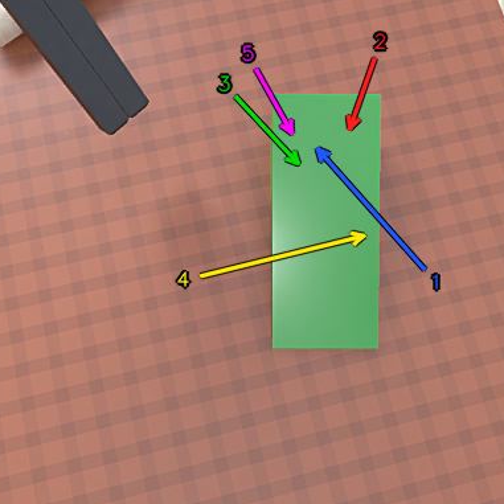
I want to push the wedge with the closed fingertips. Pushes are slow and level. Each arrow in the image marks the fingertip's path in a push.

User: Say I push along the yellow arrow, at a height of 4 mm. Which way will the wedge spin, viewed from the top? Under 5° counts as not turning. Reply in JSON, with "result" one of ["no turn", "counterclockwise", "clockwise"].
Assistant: {"result": "counterclockwise"}
